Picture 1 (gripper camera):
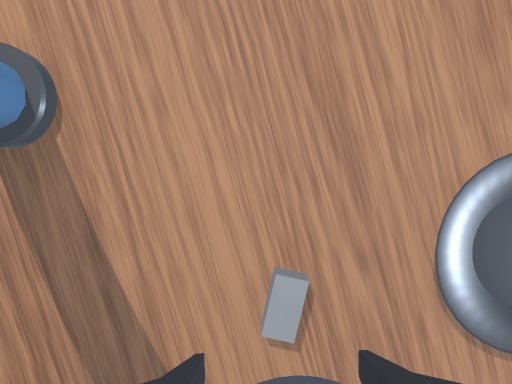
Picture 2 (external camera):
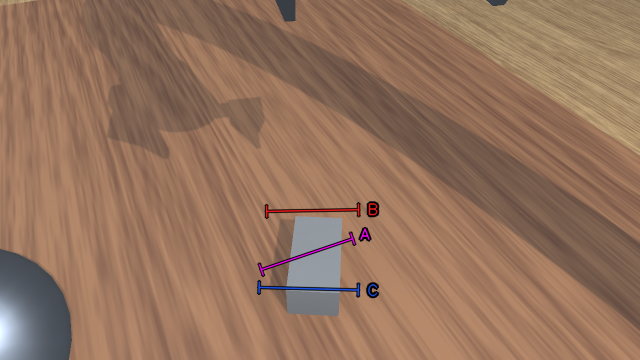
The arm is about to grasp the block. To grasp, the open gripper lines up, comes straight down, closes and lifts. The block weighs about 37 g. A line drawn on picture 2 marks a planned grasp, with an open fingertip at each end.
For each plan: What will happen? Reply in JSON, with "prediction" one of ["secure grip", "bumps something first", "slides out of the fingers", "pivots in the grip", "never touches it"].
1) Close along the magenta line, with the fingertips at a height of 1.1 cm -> {"prediction": "secure grip"}
